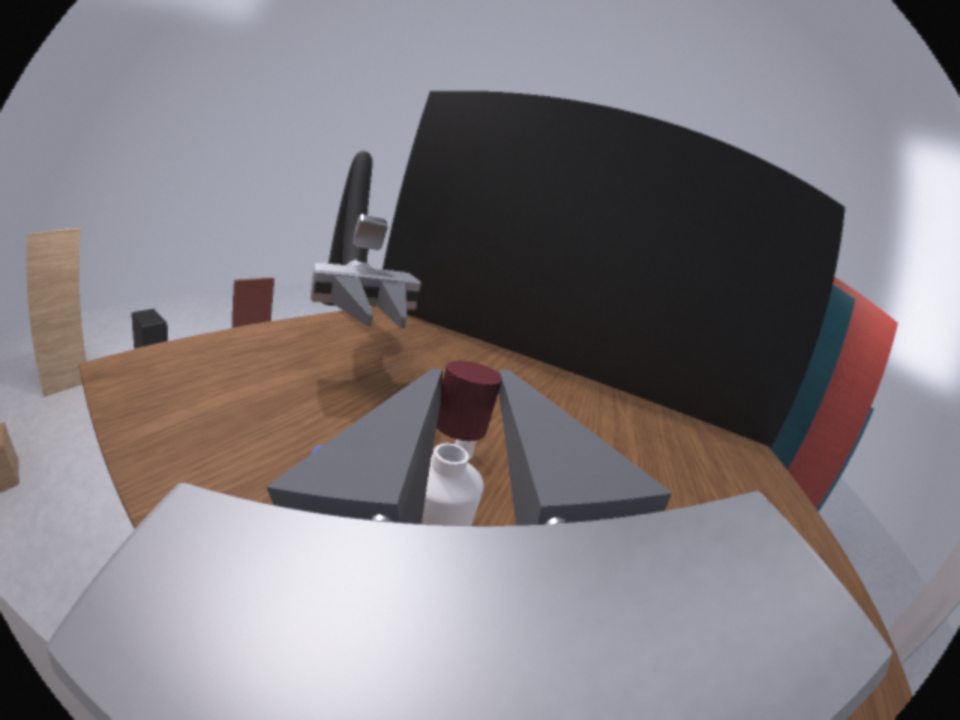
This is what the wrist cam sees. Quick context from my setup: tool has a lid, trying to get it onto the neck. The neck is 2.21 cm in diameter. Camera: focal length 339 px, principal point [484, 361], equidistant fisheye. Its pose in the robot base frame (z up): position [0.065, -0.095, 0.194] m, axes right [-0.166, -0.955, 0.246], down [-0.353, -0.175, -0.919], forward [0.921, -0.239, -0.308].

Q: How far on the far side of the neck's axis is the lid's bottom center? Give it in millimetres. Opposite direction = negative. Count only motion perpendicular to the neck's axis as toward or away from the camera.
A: -20
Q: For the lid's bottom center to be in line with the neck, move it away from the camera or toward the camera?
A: away
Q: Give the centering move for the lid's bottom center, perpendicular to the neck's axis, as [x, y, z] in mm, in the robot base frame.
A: [19.7, -3.6, 0.0]
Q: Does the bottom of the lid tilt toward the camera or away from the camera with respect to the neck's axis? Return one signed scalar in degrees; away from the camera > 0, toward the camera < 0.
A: 0.0
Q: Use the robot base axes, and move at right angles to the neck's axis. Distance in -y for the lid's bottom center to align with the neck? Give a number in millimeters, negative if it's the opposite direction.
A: 4
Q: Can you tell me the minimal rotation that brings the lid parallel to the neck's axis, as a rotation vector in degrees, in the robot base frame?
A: [0, 0, 0]
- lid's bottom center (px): [460, 426]
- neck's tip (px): [451, 453]
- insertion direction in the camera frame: [-0.25, 0.92, 0.31]
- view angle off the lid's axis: 60.5°
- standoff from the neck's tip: 32 mm
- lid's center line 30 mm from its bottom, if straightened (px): [473, 374]
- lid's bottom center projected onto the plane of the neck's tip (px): [448, 472]
